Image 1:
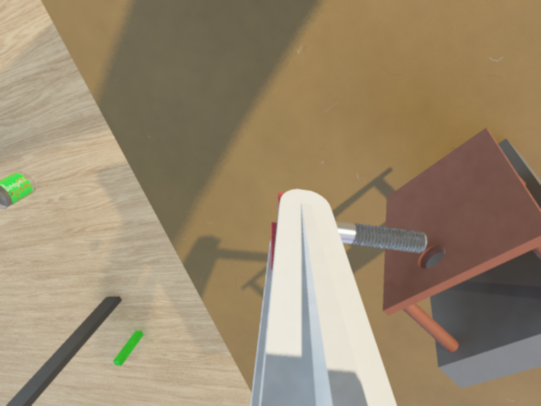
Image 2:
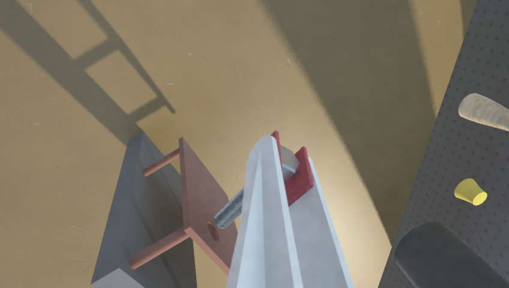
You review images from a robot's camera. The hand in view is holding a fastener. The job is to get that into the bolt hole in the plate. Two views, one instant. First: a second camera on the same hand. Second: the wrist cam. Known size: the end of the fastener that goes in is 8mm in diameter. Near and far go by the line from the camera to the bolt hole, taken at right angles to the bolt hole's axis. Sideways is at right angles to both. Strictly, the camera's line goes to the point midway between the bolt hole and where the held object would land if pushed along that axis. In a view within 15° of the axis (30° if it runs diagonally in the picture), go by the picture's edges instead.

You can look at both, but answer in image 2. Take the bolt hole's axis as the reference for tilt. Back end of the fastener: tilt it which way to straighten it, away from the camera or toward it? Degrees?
Away from the camera, 33°
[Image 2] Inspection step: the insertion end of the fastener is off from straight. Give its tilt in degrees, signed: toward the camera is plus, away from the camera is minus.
-33°
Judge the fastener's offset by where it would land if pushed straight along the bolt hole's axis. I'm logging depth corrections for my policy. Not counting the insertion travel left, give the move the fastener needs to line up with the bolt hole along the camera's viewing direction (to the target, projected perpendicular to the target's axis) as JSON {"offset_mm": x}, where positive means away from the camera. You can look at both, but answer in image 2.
{"offset_mm": -2.6}
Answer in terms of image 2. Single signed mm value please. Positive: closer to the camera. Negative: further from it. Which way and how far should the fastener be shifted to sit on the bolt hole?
2.6
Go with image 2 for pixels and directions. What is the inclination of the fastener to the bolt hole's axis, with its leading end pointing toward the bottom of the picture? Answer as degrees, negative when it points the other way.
+9
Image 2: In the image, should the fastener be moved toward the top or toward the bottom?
Bottom
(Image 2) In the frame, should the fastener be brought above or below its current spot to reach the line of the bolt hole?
Below
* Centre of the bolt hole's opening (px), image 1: [431, 256]
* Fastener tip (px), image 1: [421, 242]
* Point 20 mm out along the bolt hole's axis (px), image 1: [393, 219]
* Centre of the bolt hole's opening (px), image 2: [213, 232]
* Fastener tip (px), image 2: [220, 221]
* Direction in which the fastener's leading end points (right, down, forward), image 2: [-0.57, 0.63, 0.52]
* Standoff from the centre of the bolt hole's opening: 4.5 mm
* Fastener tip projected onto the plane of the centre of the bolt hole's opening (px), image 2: [212, 226]
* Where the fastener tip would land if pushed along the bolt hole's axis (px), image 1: [429, 250]
